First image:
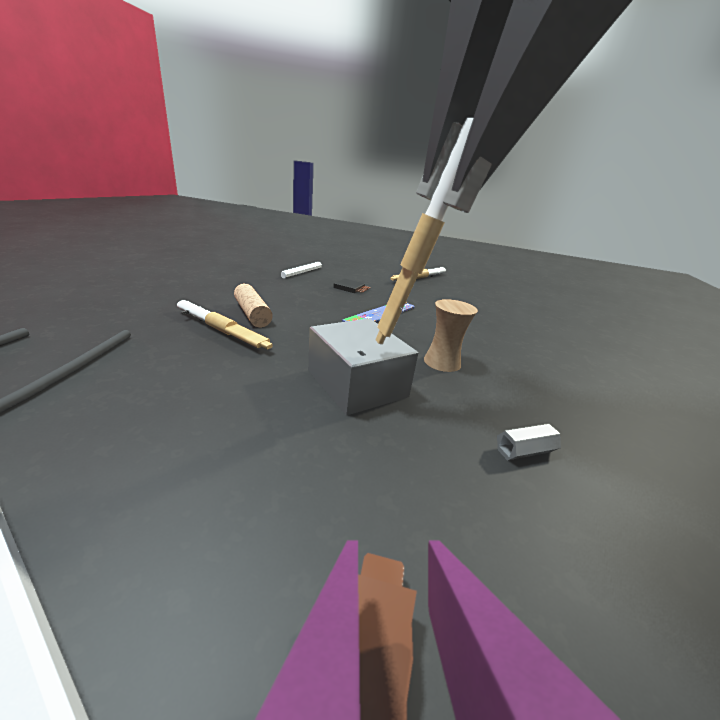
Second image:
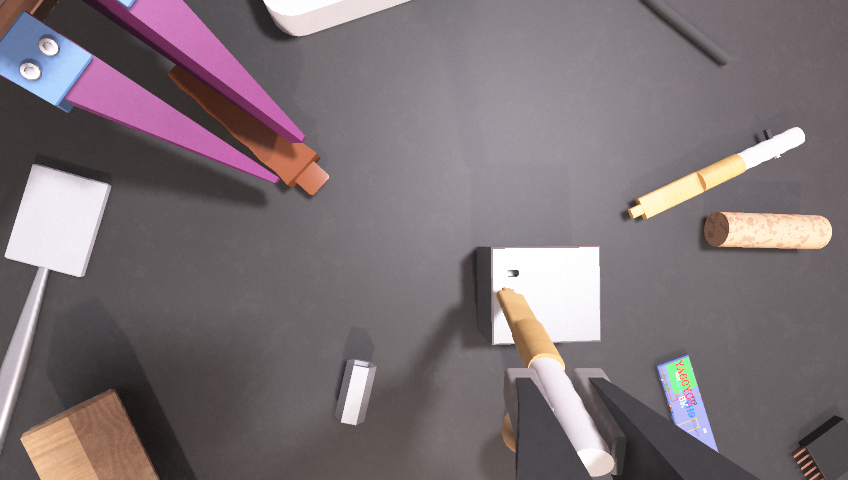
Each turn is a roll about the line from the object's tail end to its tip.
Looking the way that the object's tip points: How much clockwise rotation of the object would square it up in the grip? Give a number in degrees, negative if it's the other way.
-12
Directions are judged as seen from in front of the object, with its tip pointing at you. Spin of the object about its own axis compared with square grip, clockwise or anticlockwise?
Anticlockwise
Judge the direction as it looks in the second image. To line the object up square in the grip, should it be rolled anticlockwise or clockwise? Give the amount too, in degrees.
Anticlockwise, 12°
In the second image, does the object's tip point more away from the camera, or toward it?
Away
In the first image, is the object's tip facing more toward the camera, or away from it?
Away
